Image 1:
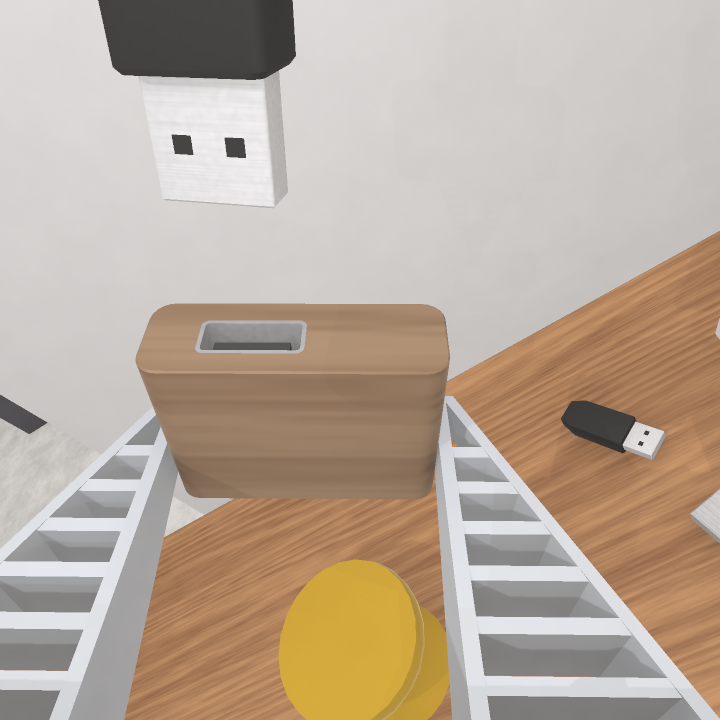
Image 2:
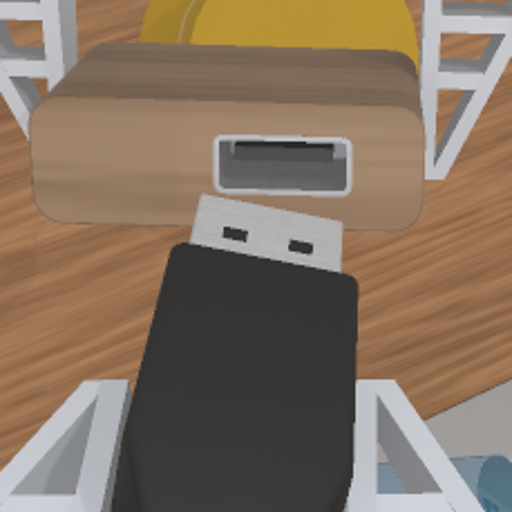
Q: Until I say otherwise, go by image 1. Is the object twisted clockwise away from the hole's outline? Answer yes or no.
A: Yes

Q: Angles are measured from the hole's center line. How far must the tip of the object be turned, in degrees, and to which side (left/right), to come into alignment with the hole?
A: 2.8 degrees, right

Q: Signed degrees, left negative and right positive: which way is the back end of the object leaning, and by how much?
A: +2.8°

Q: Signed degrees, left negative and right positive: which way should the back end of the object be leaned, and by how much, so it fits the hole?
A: -2.8°

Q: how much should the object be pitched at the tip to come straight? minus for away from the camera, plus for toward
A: -10.7°

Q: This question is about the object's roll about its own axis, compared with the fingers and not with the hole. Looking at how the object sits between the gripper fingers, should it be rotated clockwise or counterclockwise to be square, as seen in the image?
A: Counterclockwise

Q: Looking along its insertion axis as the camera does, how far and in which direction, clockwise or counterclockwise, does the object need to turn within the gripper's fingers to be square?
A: It needs to turn 12.8° counterclockwise in the fingers.
